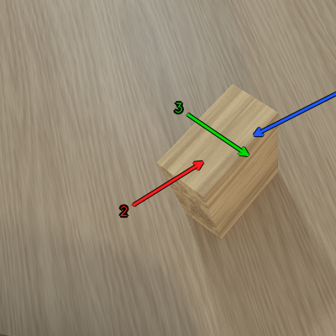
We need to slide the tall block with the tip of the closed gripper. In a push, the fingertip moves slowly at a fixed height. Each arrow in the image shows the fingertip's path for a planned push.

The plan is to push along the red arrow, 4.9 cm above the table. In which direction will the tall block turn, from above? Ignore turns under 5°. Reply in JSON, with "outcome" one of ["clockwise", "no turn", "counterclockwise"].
{"outcome": "no turn"}
